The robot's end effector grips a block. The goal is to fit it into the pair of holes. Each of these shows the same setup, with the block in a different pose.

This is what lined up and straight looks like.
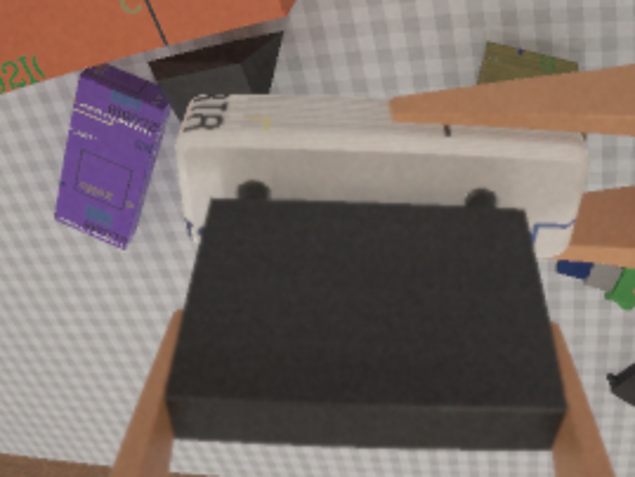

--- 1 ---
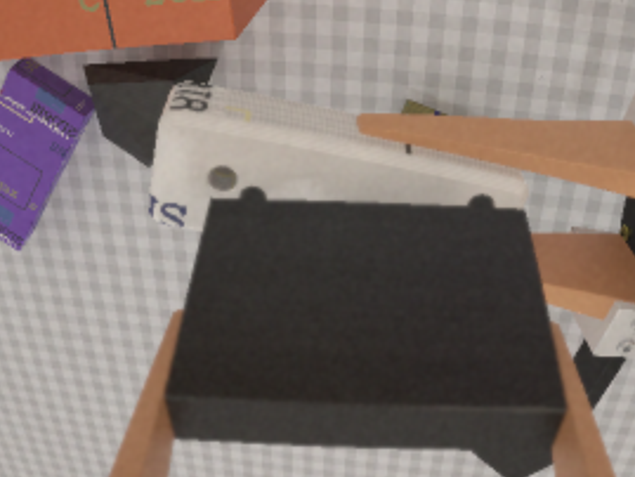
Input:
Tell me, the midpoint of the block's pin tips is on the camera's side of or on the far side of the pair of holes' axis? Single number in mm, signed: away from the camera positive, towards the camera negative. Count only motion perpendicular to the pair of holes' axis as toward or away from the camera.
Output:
-7
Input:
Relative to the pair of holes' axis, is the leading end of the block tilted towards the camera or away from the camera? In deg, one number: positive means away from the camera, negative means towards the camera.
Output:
-4
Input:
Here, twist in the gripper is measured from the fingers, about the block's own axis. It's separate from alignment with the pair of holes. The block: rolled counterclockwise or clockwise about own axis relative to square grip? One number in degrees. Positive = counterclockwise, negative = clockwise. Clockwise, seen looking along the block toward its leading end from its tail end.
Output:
0
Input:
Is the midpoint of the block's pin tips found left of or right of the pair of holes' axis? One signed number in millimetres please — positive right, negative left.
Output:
8
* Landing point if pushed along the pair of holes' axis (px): [364, 168]
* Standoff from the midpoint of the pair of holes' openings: 12 mm

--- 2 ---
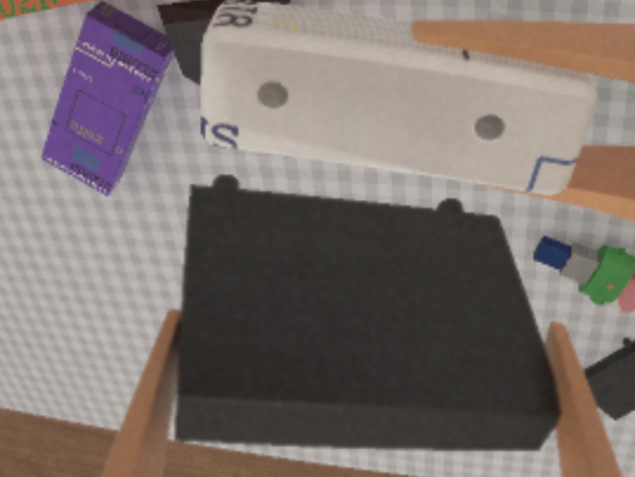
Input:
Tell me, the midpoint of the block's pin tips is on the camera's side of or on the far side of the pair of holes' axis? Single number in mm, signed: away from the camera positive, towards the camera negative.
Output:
10
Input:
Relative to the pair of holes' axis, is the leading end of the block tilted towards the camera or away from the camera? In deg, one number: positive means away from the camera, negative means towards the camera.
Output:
-1
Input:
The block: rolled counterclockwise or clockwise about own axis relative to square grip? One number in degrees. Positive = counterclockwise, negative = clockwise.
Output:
-11
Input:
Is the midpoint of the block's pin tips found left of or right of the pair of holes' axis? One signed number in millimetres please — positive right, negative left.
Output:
-7
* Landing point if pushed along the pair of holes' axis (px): [345, 150]
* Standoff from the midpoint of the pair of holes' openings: 15 mm

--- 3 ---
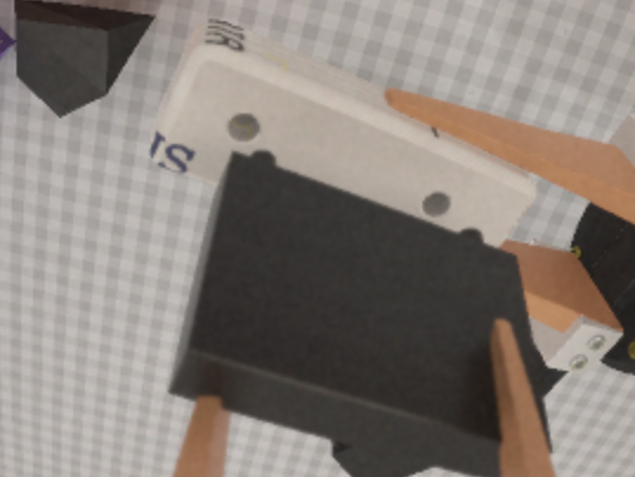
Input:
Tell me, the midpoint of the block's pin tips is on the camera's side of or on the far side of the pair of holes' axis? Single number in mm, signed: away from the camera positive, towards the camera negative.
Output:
3
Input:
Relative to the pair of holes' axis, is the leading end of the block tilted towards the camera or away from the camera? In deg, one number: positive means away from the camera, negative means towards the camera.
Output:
-2
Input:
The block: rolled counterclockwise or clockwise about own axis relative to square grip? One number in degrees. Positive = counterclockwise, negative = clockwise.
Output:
-23
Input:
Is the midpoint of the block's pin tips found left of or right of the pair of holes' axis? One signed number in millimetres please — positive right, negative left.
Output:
4
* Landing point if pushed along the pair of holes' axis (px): [364, 175]
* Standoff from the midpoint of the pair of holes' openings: 9 mm

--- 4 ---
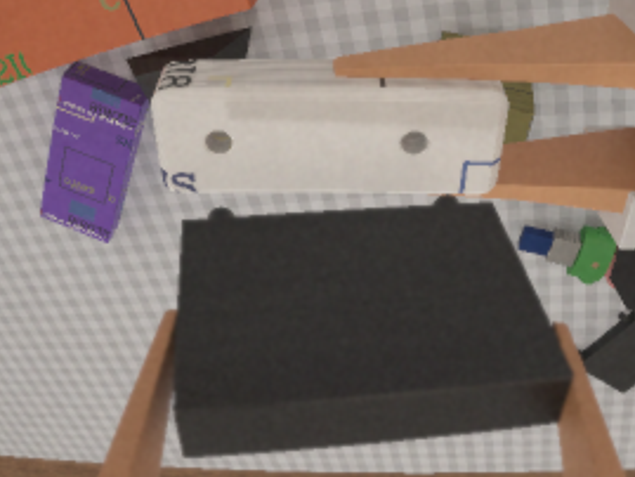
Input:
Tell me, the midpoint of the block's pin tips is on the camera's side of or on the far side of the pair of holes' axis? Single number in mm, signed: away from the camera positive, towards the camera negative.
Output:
-3
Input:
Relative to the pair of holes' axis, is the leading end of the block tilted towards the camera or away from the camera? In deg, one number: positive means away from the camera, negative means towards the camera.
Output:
3
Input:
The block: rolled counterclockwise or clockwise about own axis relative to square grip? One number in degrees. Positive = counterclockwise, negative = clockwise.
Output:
0
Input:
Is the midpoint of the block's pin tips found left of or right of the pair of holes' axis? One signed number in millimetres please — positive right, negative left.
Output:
4
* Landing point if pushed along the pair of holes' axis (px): [334, 133]
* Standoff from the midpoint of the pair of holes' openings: 28 mm

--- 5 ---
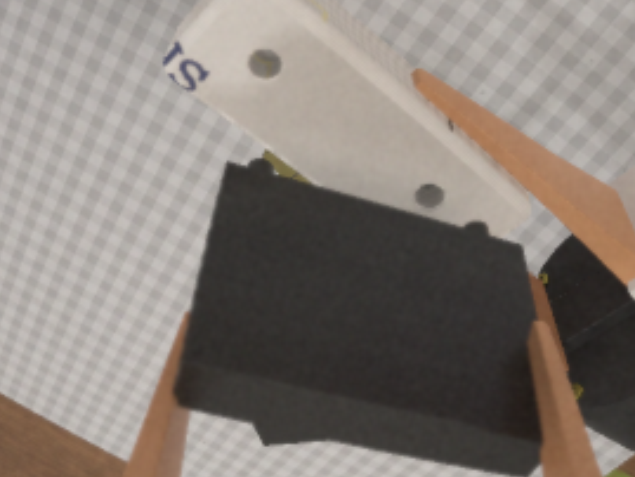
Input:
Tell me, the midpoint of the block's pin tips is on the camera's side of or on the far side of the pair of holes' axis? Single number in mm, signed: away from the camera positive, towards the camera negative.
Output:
9
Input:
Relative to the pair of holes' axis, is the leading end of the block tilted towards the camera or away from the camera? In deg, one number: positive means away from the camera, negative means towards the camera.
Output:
0
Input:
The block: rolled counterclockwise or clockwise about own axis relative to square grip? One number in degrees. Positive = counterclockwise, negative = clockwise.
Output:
-17
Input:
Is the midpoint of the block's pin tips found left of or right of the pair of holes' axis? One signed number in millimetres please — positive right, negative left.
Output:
4
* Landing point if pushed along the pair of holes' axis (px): [371, 173]
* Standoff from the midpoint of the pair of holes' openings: 8 mm

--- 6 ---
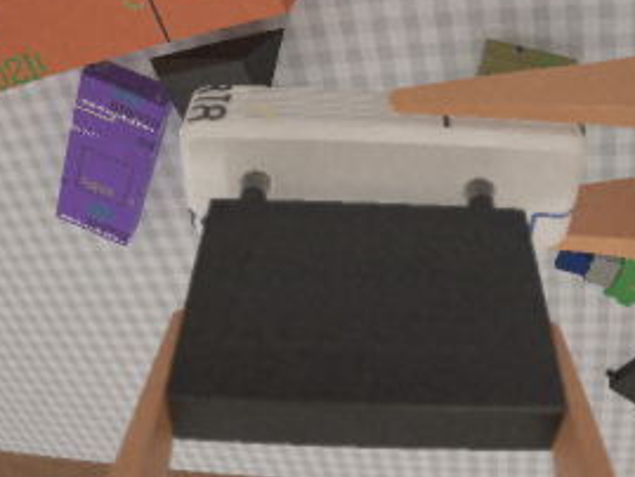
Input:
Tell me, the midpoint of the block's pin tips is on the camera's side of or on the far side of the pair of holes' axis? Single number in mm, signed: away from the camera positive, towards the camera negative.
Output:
0
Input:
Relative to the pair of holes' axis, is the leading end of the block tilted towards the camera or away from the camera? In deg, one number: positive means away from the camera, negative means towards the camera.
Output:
0
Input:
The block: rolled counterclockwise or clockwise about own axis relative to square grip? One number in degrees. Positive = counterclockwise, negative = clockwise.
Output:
0
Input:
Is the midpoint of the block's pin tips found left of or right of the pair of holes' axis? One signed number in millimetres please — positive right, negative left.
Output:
0
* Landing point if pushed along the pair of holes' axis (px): [367, 187]
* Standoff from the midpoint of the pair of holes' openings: 4 mm

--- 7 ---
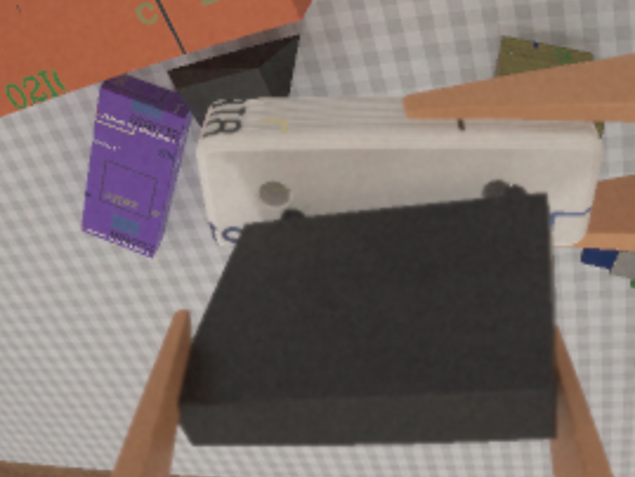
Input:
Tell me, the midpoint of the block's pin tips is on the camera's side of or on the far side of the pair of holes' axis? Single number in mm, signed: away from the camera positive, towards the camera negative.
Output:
0
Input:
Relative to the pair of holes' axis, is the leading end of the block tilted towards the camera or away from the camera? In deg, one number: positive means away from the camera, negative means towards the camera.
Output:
3
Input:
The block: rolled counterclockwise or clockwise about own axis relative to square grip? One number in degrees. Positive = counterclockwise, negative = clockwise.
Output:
16
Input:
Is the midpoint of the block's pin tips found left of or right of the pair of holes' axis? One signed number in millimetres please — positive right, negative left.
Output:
3
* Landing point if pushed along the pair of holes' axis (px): [400, 194]
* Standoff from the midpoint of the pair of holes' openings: 4 mm
